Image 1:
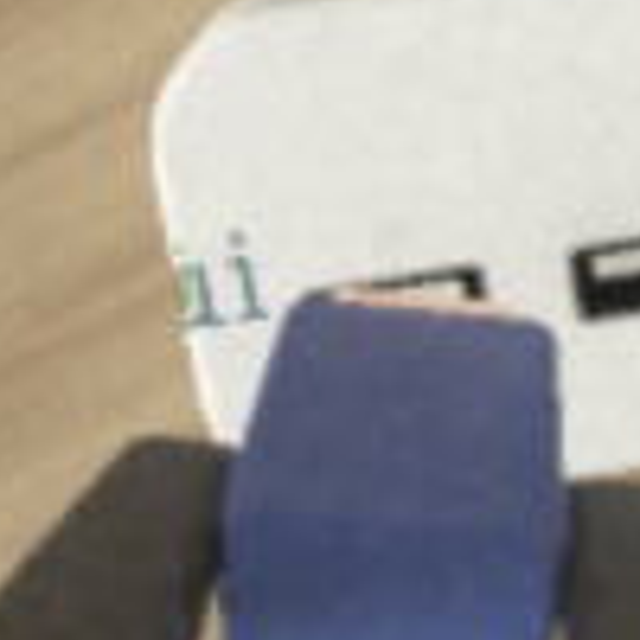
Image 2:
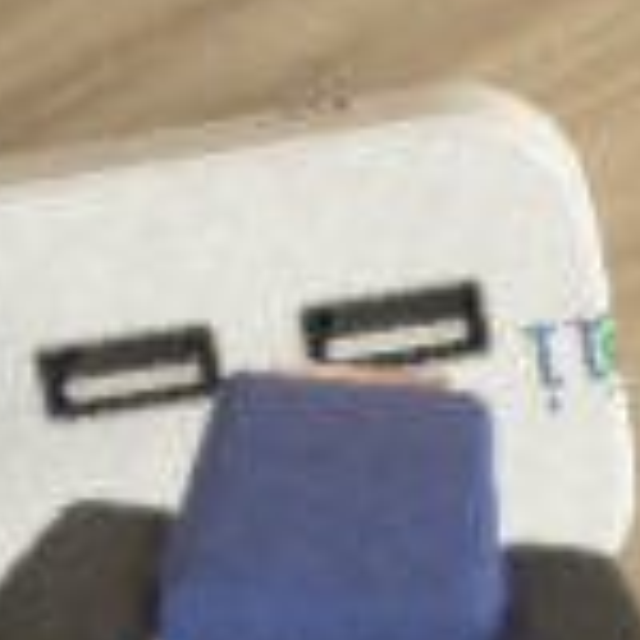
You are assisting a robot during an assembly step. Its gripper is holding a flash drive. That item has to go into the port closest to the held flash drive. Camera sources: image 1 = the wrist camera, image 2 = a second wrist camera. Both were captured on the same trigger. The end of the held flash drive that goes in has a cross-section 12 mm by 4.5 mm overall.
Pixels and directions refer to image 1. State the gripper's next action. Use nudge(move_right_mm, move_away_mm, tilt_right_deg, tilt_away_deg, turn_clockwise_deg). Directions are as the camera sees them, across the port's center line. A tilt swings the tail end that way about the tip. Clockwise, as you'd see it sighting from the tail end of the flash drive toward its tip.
nudge(-1.9, 2.4, 0, 0, -15)

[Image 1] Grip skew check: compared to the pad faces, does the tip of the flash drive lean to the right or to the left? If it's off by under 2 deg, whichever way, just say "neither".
neither
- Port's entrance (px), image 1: (396, 315)
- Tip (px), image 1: (422, 327)
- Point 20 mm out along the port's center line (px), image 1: (381, 404)
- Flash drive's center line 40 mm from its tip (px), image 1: (393, 547)
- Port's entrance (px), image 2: (394, 330)
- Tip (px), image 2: (357, 398)
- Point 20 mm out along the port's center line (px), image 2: (386, 414)
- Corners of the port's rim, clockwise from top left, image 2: (298, 309), (478, 280), (491, 352), (311, 381)
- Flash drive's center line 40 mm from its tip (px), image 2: (328, 620)
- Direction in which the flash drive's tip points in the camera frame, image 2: [-0.02, -0.16, 0.99]
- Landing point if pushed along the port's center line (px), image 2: (363, 358)
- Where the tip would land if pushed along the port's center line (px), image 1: (428, 287)
